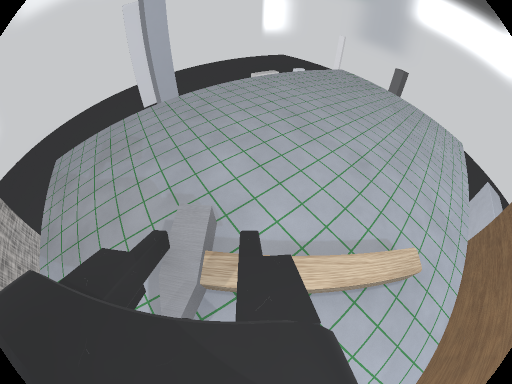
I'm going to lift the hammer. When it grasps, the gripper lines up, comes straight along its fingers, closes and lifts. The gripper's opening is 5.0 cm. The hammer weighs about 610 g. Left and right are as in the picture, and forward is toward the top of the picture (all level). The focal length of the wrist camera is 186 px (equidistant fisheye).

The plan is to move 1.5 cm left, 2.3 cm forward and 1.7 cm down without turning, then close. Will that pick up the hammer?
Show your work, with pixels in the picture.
Open fingertips: [167, 221] and [224, 221]
Their height above the table: 1.9 cm
Way in: clear.
The fingers overlap it by 2.3 cm from their tips.
Width at the pads: 3.0 cm
Once gripped, the pads press on it head-on.
Weight: about 610 g
Center of mass: [201, 264]
The pads can hold that.
Answer: Yes.

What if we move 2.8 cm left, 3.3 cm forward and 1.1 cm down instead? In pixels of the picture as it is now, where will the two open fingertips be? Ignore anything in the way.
[154, 207] and [208, 206]

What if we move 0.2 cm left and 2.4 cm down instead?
[177, 251] and [239, 252]
